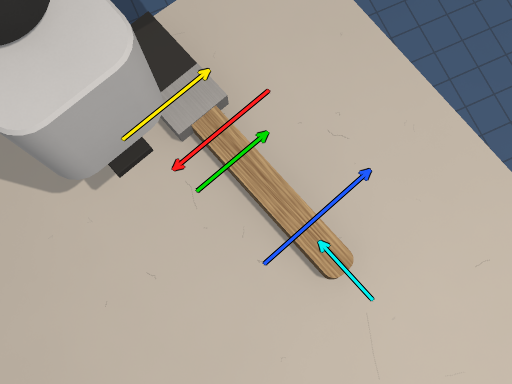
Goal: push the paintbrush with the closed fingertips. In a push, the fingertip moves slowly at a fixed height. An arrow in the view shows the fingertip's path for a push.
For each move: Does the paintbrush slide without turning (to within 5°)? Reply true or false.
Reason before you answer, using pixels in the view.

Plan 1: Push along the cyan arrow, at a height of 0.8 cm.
Center of mass: (213, 128)
Path: (371, 299) to (319, 242)
Looking along the push, its line passes 0.1 cm right of the center of mass.
That leaves almost no lever to turn it.
Answer: true
